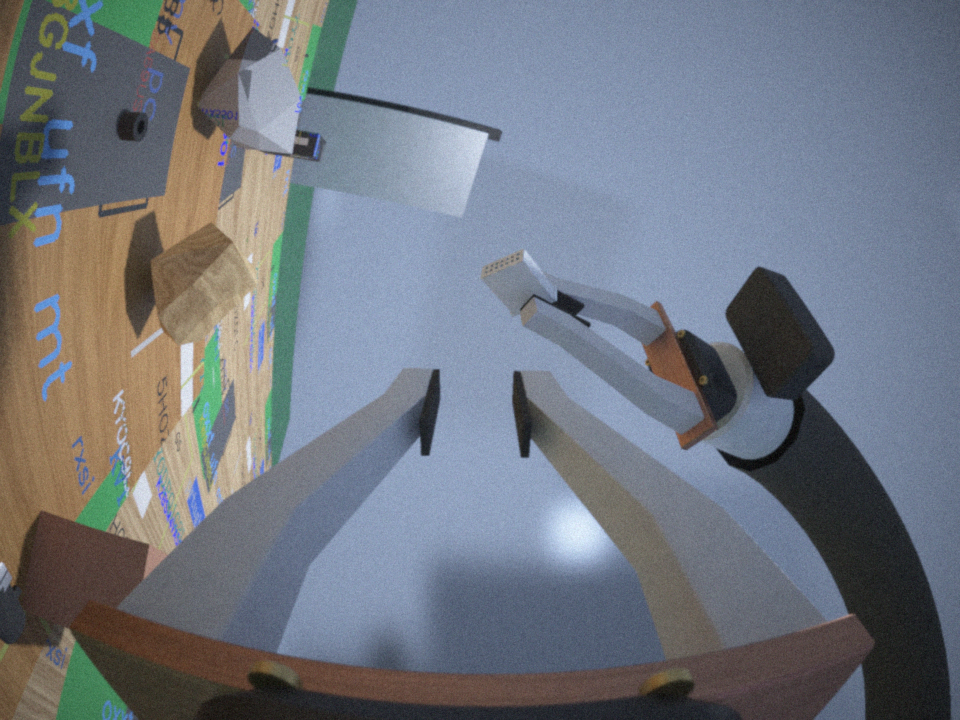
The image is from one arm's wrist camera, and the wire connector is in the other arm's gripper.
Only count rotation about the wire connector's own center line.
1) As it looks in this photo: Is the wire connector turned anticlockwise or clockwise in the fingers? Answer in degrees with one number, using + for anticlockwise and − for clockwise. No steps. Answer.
-12.7
